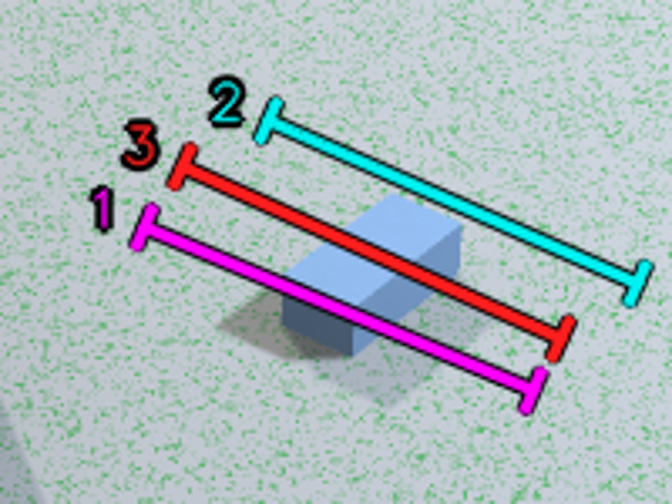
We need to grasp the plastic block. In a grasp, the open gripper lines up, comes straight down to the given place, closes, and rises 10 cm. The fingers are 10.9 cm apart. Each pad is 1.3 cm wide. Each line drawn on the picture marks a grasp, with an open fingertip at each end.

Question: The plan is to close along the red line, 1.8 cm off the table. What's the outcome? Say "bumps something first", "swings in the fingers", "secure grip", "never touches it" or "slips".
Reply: never touches it
